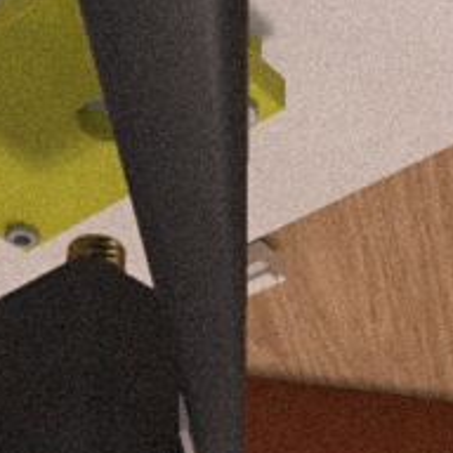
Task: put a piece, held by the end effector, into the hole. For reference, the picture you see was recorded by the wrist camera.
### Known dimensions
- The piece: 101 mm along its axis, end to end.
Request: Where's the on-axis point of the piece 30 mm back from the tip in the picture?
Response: (88, 410)

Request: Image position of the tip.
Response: (96, 248)

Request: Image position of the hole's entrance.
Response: (108, 123)

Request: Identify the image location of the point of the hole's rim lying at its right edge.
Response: (139, 126)

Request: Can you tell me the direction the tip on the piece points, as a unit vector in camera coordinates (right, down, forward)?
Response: [-0.03, -0.92, 0.40]

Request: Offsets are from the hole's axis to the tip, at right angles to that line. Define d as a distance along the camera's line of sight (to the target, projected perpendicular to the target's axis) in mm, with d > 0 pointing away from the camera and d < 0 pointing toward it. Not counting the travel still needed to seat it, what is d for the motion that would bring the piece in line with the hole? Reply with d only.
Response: -9

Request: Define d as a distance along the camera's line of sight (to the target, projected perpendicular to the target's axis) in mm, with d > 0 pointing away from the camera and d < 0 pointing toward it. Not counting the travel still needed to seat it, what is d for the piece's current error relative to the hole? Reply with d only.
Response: 9

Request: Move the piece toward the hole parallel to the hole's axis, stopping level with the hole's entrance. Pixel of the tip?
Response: (101, 158)
